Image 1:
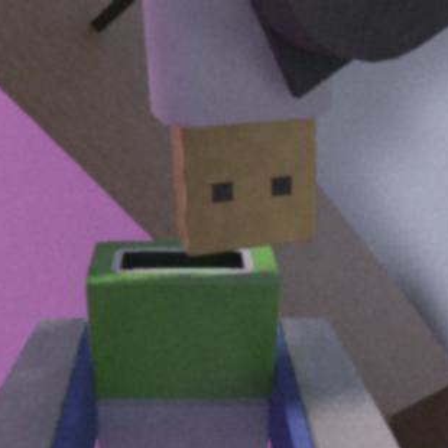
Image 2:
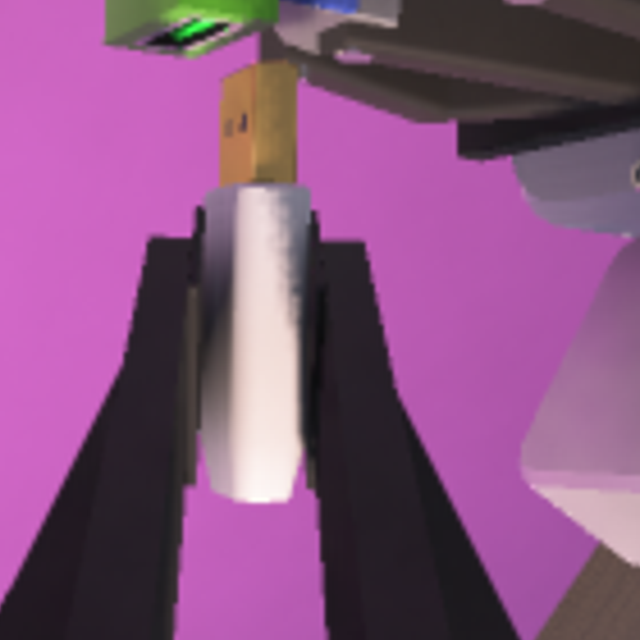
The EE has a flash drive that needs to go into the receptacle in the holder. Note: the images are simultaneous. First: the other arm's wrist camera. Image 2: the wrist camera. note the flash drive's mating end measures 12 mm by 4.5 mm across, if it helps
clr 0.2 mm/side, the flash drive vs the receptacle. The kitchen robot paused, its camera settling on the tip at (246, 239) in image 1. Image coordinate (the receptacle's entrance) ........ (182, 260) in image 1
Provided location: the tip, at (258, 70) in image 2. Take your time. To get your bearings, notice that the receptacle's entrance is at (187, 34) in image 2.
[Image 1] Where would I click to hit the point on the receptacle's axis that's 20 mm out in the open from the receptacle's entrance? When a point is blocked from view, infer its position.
(180, 61)
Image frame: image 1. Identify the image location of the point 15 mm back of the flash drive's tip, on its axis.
(241, 78)
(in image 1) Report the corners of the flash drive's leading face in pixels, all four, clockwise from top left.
(177, 238), (298, 224), (315, 241), (187, 257)
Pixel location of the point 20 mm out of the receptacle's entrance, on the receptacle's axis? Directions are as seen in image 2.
(182, 226)
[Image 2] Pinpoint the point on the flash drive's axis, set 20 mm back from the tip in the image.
(254, 267)
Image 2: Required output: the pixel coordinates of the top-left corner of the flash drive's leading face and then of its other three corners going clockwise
(220, 77), (256, 60), (299, 63), (260, 80)
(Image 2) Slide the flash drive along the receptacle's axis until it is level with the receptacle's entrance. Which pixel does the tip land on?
(259, 29)
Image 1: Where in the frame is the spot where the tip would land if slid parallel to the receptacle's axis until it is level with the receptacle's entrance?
(244, 281)
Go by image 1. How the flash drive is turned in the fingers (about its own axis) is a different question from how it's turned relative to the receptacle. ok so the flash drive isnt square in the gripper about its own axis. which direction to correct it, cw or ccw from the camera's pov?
ccw
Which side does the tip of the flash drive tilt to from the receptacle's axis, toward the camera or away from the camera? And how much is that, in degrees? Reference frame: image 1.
Away, 2 degrees
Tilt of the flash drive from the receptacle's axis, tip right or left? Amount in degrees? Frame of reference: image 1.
Right, 3 degrees
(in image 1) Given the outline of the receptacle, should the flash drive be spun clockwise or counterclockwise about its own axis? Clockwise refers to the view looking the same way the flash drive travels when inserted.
Clockwise
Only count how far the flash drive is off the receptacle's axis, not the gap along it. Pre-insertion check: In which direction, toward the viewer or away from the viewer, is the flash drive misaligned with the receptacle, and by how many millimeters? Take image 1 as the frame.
Toward the viewer, 5 mm
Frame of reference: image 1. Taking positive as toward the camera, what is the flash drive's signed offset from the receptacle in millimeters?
+5 mm
